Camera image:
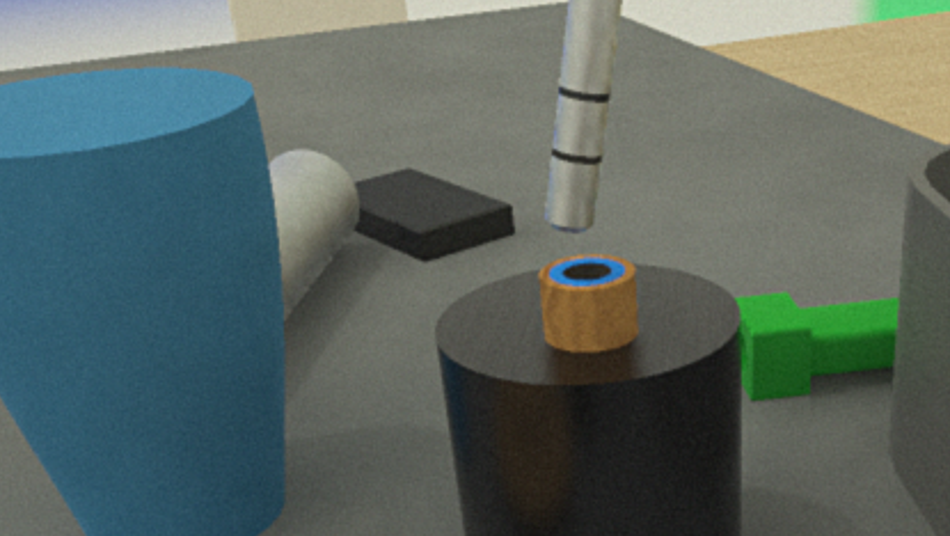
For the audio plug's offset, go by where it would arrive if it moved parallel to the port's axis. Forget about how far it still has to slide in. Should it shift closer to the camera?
No

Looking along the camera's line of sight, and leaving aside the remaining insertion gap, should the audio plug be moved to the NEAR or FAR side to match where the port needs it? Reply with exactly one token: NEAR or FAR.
FAR

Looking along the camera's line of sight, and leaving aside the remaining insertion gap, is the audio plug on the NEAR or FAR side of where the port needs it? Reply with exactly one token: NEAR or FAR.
NEAR

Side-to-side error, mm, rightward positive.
-2 mm

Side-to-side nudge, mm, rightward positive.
2 mm

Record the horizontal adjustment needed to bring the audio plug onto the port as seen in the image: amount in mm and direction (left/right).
2 mm right

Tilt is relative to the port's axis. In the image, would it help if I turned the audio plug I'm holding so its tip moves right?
Yes

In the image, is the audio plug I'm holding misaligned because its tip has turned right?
No

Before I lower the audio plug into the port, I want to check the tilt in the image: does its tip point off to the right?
No

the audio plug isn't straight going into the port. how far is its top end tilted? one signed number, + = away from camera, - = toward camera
+3.1°

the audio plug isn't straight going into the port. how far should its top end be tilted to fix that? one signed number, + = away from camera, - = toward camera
-3.1°
